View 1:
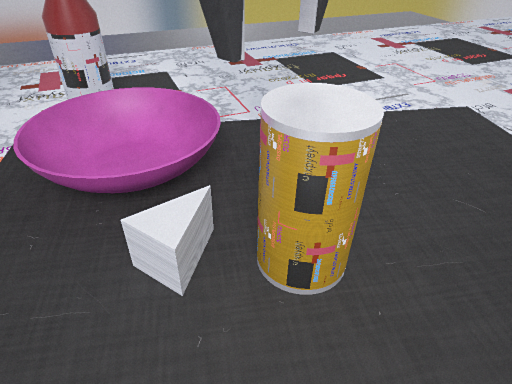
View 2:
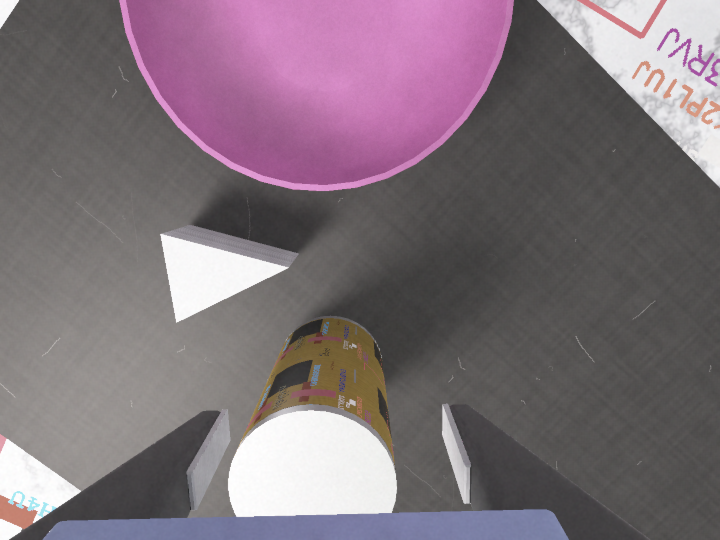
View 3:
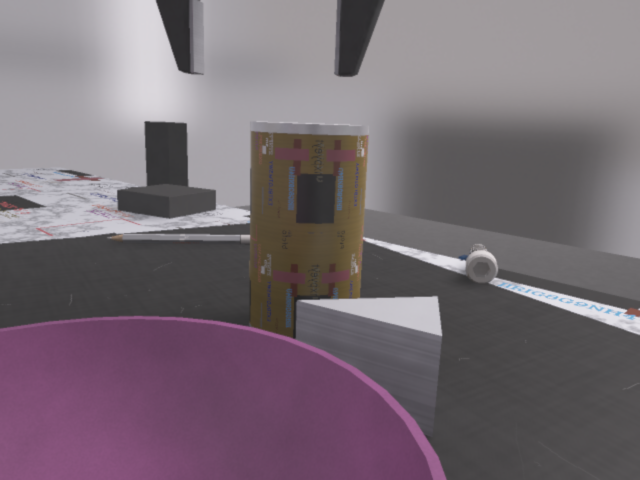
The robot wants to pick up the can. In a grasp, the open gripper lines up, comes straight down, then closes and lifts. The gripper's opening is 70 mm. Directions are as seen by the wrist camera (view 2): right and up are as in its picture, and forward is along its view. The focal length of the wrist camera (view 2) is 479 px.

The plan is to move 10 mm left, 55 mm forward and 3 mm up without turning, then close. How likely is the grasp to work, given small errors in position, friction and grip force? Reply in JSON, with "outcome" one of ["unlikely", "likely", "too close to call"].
{"outcome": "unlikely"}

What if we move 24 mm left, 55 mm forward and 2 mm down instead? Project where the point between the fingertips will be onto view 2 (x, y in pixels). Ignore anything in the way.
(287, 388)

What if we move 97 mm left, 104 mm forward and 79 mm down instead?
(168, 506)

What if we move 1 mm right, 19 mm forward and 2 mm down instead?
(341, 411)

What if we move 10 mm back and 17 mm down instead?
(334, 488)

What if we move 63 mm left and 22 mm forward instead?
(171, 403)

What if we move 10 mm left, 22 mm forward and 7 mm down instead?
(311, 421)

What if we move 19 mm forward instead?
(338, 405)

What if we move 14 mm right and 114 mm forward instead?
(371, 358)
